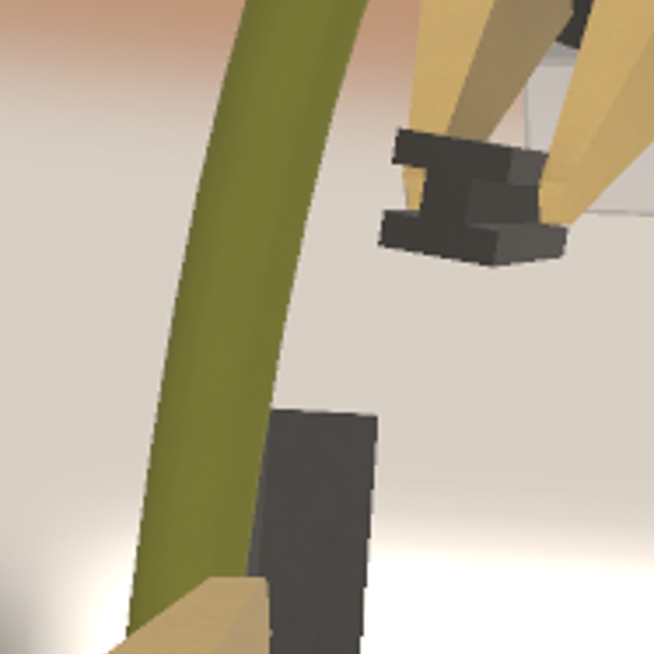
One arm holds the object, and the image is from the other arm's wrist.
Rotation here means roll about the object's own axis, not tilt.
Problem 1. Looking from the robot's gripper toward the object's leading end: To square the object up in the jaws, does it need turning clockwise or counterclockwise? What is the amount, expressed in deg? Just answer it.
clockwise, 7.4 degrees
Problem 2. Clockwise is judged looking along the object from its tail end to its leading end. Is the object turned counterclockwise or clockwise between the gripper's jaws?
counterclockwise
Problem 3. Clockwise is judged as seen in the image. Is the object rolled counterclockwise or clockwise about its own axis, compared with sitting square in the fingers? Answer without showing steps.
clockwise
